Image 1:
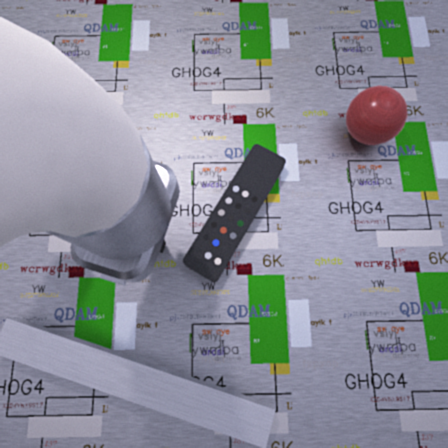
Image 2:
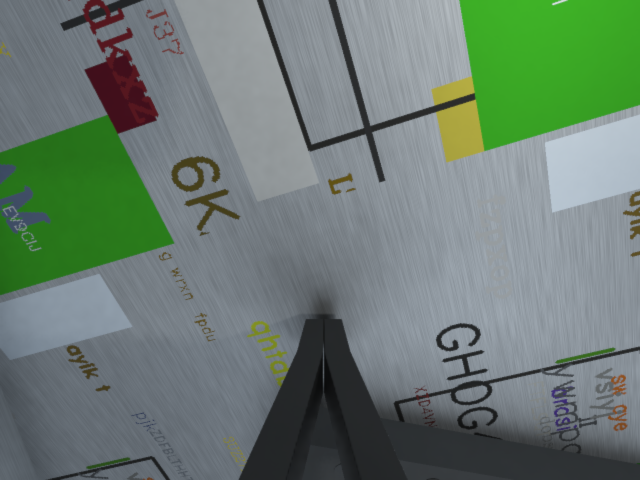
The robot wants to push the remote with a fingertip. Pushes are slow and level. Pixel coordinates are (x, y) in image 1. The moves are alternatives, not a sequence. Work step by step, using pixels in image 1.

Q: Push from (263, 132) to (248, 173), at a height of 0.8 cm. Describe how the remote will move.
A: Center of mass: (236, 211)
Looking along the push, its line passes 0.1 cm right of the center of mass.
That leaves almost no lever to turn it.
Answer: It slides along with almost no turn.

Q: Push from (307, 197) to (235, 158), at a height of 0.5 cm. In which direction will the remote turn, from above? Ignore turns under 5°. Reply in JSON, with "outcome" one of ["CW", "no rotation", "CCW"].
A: Center of mass: (236, 211)
Looking along the push, its line passes 5.6 cm right of the center of mass.
Pushing on the right turns it counterclockwise.
Answer: {"outcome": "CCW"}

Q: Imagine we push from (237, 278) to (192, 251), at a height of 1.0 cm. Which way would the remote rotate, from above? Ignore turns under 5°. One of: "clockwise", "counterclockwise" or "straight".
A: Center of mass: (236, 211)
Looking along the push, its line passes 6.4 cm left of the center of mass.
Pushing on the left turns it clockwise.
Answer: clockwise

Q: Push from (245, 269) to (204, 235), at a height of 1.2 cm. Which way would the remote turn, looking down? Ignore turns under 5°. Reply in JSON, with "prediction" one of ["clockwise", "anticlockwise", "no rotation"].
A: Center of mass: (236, 211)
Looking along the push, its line passes 4.5 cm left of the center of mass.
Pushing on the left turns it clockwise.
Answer: {"prediction": "clockwise"}

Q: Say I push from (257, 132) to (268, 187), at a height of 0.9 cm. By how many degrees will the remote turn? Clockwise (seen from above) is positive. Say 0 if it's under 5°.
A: Center of mass: (236, 211)
Looking along the push, its line passes 4.1 cm left of the center of mass.
Pushing on the left turns it clockwise.
Answer: 17
